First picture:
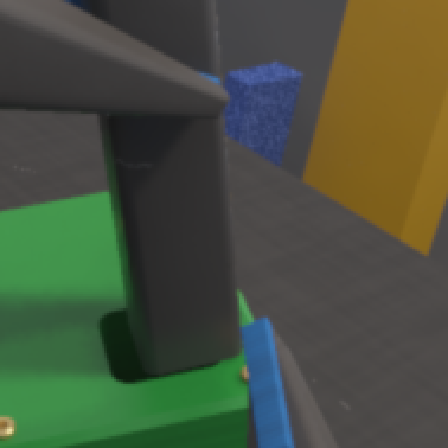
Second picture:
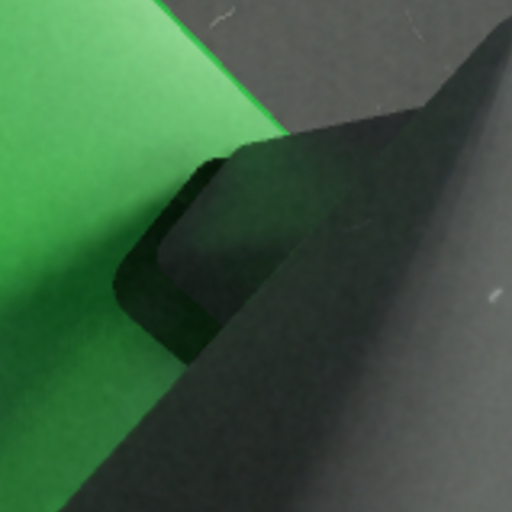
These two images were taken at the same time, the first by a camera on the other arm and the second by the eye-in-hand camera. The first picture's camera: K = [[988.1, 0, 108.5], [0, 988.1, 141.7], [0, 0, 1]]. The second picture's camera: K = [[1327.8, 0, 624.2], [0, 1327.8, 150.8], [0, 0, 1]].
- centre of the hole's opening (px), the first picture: [159, 337]
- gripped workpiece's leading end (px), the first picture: [184, 334]
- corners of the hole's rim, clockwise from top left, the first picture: [94, 314], [200, 293], [230, 363], [114, 388]
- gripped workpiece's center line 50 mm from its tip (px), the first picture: [158, 118]
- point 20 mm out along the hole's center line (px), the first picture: [150, 258]
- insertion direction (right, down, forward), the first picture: [0.11, 0.87, 0.48]
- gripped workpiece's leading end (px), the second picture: [257, 249]
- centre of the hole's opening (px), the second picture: [228, 276]
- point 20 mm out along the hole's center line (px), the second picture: [322, 268]
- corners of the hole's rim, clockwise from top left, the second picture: [217, 142], [341, 264], [239, 411], [97, 290]
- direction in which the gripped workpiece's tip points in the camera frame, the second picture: [-0.72, 0.11, 0.69]
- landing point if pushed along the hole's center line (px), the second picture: [256, 249]
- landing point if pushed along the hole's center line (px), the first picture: [184, 335]
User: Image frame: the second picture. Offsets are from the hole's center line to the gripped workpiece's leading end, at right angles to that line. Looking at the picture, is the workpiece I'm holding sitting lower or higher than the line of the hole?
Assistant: higher
